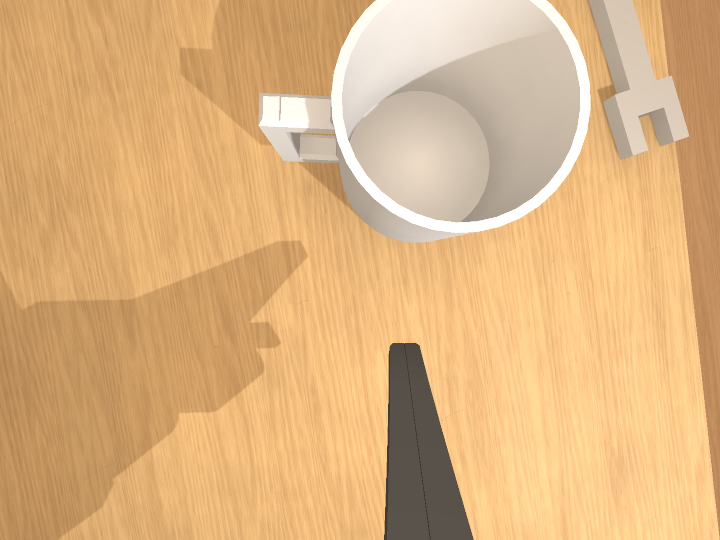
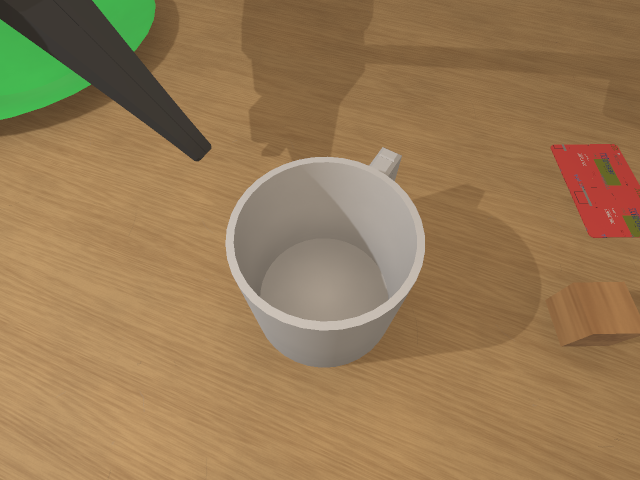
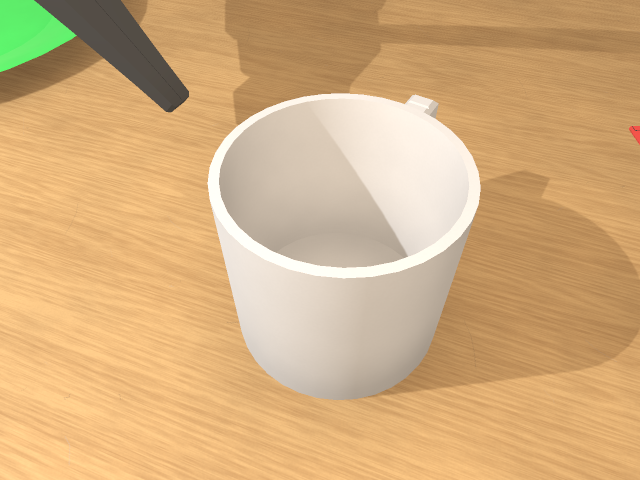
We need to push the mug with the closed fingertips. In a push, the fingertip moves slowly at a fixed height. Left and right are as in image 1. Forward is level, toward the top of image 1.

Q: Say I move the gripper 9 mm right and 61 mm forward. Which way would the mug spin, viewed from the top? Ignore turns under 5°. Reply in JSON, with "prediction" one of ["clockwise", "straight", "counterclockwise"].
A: {"prediction": "straight"}
